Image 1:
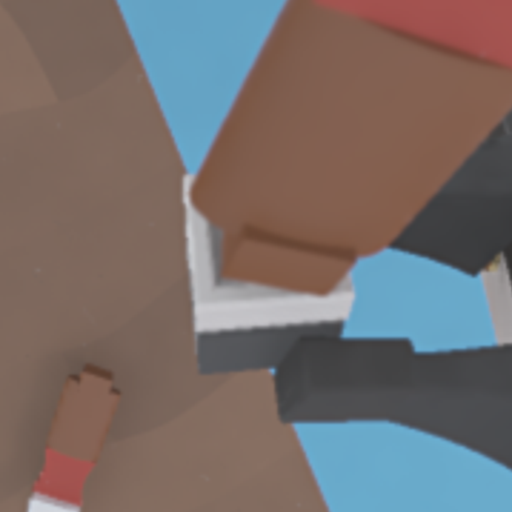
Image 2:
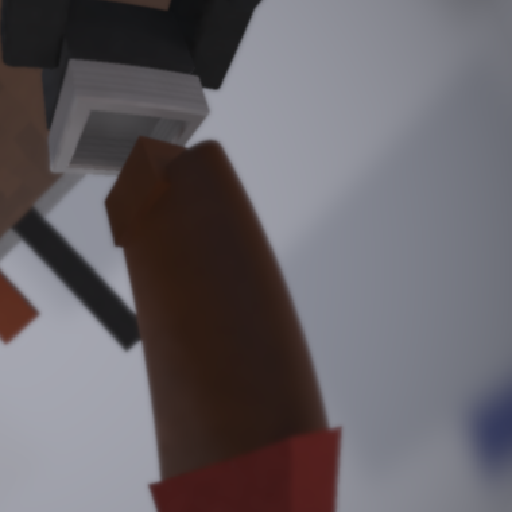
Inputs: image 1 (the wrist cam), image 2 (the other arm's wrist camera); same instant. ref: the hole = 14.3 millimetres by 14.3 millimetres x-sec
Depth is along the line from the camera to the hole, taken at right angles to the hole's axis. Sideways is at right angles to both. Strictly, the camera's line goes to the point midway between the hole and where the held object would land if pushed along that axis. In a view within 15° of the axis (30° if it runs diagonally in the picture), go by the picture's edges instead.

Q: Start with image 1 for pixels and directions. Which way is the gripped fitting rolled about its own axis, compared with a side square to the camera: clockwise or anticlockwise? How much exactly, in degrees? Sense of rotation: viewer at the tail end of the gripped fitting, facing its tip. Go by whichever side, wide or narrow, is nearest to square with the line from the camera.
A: 28° anticlockwise
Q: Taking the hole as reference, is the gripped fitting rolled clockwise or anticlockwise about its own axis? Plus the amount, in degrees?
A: 8° clockwise
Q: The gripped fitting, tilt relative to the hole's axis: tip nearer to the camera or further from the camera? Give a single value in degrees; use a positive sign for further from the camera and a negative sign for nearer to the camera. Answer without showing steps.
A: -4
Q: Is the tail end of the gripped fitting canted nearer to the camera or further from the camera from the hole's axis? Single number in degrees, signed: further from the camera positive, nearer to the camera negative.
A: 4
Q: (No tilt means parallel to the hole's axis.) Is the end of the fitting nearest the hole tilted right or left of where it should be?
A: left
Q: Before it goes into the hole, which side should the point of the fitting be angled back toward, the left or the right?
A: It should be angled back toward the right.
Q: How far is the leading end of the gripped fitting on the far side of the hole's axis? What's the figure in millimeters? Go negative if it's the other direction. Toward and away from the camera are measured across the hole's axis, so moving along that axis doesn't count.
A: -4
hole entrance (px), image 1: (266, 231)
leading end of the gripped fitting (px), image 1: (273, 243)
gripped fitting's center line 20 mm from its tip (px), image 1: (341, 144)
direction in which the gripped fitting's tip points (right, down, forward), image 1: [-0.36, 0.41, 0.83]
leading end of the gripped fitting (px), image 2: (158, 176)
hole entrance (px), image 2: (125, 145)
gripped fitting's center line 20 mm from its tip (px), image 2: (198, 294)
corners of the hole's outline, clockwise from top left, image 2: (91, 112), (187, 123), (151, 172), (69, 166)
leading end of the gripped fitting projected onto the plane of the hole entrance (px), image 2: (153, 147)
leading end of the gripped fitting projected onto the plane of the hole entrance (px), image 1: (271, 262)
